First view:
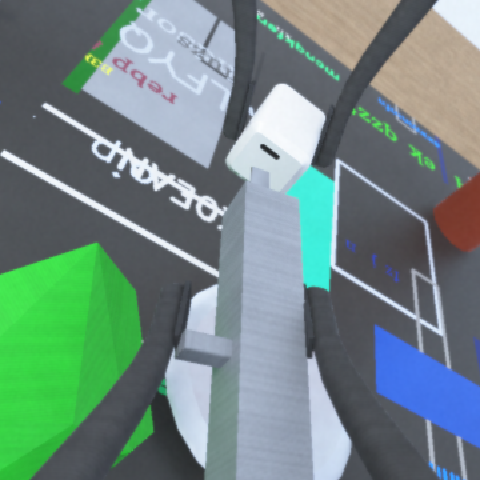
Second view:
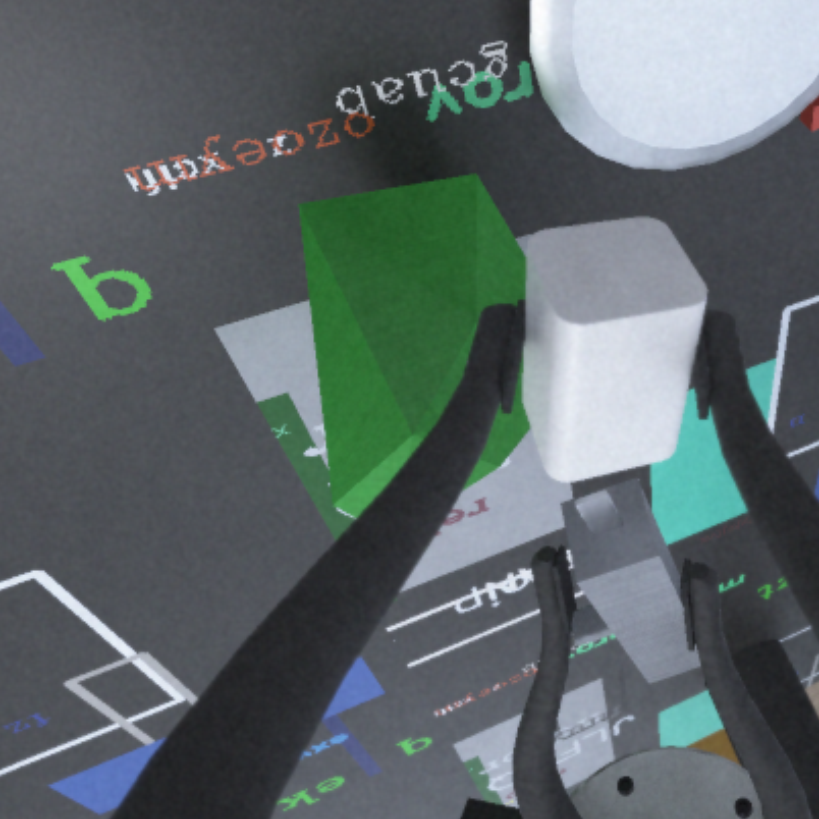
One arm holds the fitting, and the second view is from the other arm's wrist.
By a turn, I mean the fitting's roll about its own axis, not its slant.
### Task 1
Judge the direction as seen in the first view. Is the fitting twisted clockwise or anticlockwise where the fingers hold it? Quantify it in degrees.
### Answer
clockwise, 24.1°

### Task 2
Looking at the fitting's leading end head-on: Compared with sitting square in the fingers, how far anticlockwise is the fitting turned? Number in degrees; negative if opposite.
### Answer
24.1

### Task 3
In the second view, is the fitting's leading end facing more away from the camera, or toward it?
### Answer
toward

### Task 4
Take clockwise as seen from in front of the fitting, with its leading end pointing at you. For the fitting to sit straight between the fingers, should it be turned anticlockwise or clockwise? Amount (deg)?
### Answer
clockwise, 24.1°
